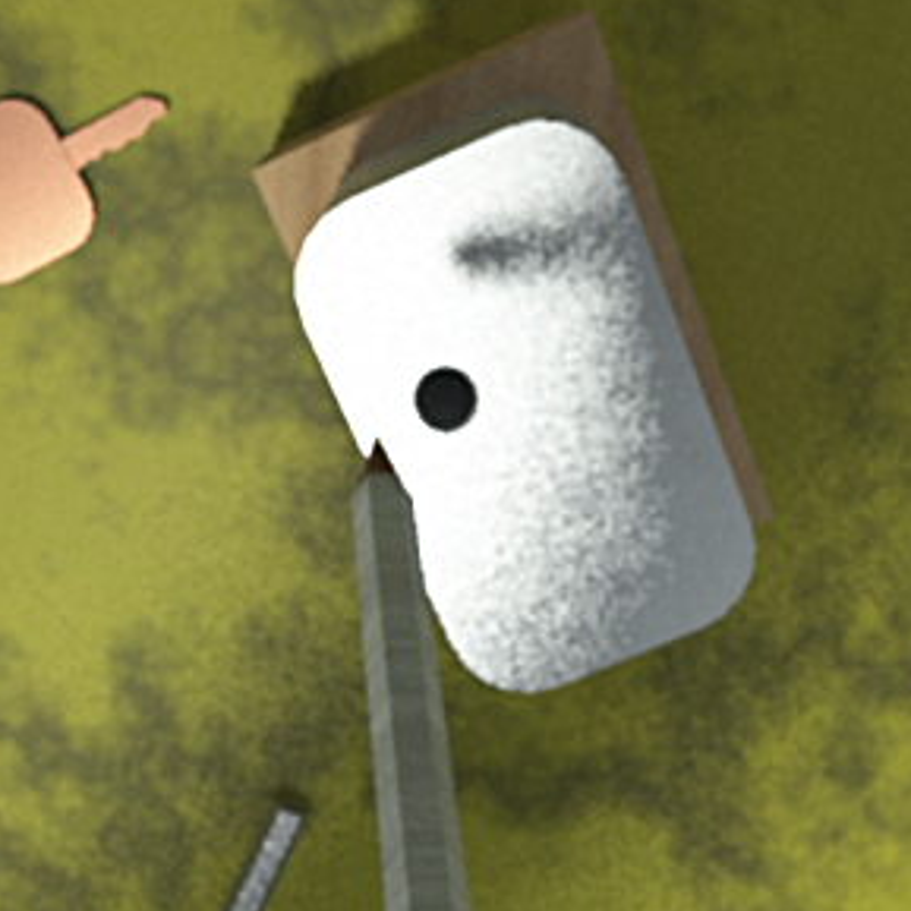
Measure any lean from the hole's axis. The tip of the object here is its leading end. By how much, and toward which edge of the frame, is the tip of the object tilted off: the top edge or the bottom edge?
15° toward the top edge
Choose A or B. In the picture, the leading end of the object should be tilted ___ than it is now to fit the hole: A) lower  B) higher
A
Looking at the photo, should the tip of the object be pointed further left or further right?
It should be pointed further right.
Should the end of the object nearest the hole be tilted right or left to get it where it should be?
right
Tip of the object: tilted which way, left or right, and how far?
5° to the left
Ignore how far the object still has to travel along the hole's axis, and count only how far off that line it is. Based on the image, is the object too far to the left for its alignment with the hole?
Yes
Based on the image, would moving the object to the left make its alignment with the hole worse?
Yes
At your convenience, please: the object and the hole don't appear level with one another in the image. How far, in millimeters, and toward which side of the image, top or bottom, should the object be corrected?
Toward the bottom, 5.0 mm
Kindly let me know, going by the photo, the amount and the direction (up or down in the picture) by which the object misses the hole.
Up, 5.0 mm
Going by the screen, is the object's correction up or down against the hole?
The correction is down on the screen.
